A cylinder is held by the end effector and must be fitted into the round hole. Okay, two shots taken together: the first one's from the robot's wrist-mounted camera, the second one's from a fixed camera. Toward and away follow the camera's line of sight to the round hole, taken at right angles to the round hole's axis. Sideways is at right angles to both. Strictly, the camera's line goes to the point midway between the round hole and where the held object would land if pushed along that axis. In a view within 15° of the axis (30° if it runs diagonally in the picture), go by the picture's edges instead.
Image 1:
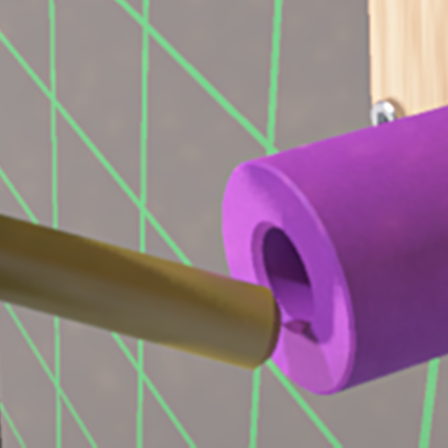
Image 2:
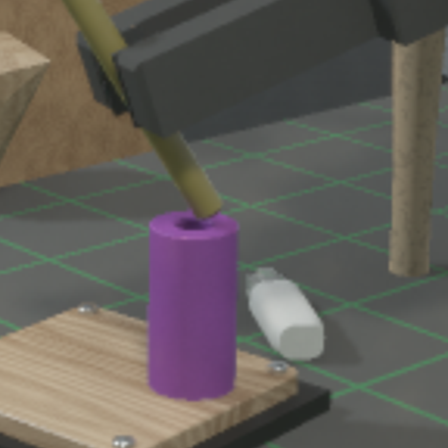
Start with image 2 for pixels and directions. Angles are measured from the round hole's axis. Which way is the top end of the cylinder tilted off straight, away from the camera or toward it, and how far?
Toward the camera, 4 degrees
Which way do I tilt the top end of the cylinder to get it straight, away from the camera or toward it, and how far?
Away from the camera, 4 degrees
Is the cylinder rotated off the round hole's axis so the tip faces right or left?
Right
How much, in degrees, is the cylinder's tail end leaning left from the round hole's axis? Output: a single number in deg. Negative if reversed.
31
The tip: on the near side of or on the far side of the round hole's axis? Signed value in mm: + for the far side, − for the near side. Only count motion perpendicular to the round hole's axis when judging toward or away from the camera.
0
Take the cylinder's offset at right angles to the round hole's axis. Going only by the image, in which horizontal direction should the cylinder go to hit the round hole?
Leftward
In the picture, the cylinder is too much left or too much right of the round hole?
Too much right
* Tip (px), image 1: [271, 331]
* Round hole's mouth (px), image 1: [281, 276]
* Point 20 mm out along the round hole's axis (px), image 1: [106, 331]
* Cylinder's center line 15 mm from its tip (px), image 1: [129, 292]
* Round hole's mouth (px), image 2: [193, 223]
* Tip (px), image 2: [211, 213]
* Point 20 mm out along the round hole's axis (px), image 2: [194, 152]
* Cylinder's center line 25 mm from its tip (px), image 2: [164, 137]
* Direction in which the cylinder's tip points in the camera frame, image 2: [0.51, 0.82, 0.24]
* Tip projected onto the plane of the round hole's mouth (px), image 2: [211, 224]
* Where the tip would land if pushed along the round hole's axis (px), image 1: [297, 323]
